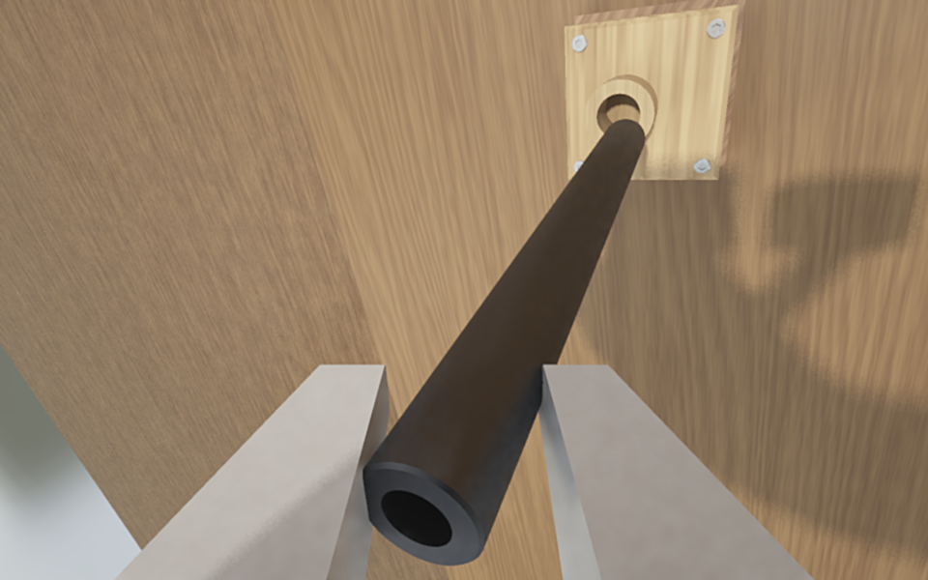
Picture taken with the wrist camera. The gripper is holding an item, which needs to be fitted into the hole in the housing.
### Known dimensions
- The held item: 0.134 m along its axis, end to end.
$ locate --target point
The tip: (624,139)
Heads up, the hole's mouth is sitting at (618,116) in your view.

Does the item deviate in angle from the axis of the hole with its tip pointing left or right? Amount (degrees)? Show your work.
Tip at (624,139)
50 mm back along its center line: (594,194)
If it were straight, that would be at (590,192)
The difference has a component of 3.6 px right
At about 4.7 px/mm, that's 3.6 / 4.7 = 0.8 mm
Its back end leans asin(0.8 / 50) = 1° that way, so its tip points left
=> Left, 1°
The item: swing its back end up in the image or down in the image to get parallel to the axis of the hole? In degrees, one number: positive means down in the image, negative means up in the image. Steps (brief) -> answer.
Tip at (624,139)
50 mm back along its center line: (594,194)
If it were straight, that would be at (590,192)
The difference has a component of 1.8 px down in the image
At about 4.49 px/mm, that's 1.8 / 4.49 = 0.4 mm
Its back end leans asin(0.4 / 50) = 0° that way
=> 0
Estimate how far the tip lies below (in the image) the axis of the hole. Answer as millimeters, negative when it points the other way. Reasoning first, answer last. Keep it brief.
Tip at (624,139), hole at (618,116)
Gap along the axis ≈ 19.0 mm
Pushed straight in, it lands at (632,126)
Its miss has a component of 9.6 px down in the image
Scale that way ≈ 3.21 px/mm
Offset = 9.6 / 3.21 = 3.0 mm
=> 3.0
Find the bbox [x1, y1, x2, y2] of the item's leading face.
[603, 119, 645, 159]
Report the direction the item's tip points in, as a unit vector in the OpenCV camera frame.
[0.38, -0.47, 0.79]
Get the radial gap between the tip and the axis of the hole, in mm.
5.9 mm
